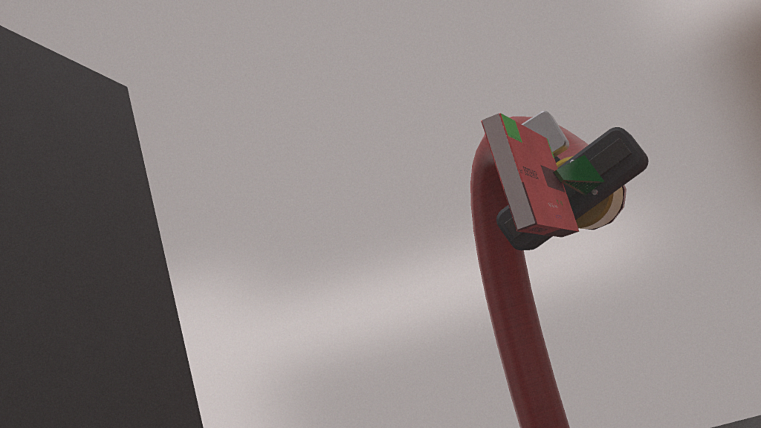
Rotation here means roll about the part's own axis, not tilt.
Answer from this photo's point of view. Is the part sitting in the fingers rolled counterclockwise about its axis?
no
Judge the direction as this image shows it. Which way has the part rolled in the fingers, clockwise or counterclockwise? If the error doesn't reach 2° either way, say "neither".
clockwise
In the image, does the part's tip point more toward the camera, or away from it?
toward
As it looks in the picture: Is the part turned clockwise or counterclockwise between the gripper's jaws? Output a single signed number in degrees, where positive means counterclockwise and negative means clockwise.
-16.8
